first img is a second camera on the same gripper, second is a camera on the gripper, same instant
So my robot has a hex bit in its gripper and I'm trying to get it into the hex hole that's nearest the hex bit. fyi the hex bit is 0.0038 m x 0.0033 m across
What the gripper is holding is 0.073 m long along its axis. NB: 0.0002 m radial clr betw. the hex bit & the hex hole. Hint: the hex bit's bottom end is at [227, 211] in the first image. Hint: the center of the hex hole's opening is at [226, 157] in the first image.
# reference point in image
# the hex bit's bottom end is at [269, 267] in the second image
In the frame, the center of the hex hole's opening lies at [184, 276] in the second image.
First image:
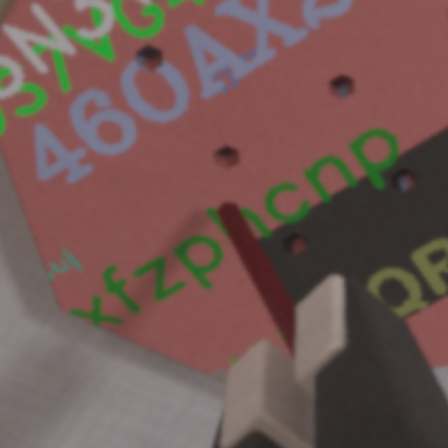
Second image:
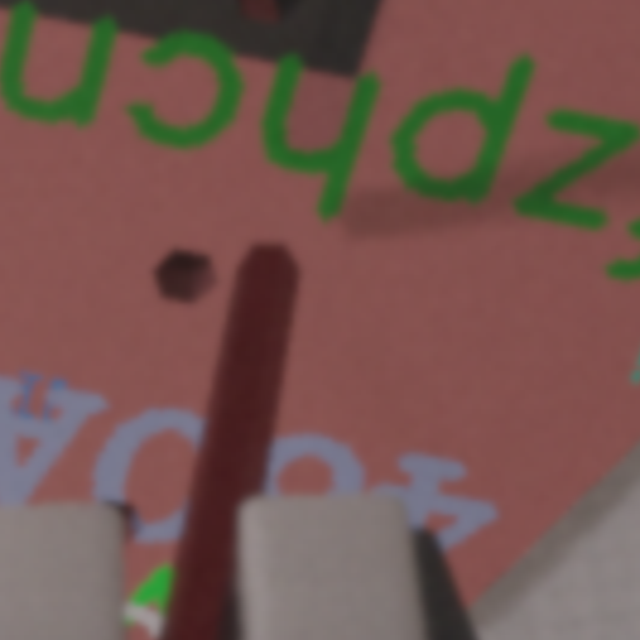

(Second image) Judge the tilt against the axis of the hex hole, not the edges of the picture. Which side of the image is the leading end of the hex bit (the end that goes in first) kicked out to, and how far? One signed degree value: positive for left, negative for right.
-7.6°
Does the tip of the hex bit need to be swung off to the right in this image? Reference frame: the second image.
No.
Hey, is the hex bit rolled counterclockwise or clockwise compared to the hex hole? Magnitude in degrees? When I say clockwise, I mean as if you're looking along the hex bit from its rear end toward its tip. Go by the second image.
counterclockwise, 15.1°
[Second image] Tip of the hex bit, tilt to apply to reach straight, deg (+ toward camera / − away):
7.2°
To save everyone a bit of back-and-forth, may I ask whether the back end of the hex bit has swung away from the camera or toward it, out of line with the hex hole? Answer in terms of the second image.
Toward
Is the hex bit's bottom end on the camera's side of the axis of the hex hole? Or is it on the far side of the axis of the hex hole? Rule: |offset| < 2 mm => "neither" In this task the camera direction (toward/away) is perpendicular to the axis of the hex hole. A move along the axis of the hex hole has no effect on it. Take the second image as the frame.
camera's side
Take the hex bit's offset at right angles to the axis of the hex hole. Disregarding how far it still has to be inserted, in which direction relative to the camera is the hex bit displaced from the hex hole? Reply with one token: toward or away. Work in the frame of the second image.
toward
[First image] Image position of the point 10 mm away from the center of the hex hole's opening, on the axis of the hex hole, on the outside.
[233, 192]
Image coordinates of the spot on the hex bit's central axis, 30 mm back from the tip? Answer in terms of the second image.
[221, 521]
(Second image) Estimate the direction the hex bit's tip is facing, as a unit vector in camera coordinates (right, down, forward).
[0.17, -0.48, 0.86]
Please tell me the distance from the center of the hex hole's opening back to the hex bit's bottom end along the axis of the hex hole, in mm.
5.4 mm
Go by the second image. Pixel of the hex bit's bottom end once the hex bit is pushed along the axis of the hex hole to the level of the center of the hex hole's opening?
[263, 221]
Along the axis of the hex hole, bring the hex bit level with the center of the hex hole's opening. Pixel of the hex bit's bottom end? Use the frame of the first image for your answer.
[224, 192]
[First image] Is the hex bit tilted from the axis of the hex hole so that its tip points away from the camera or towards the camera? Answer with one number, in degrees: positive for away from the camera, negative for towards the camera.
+0.1
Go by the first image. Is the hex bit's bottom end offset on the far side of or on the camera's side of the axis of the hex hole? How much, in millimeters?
far side, 5.9 mm
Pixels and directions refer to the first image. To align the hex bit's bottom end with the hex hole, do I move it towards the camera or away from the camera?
towards
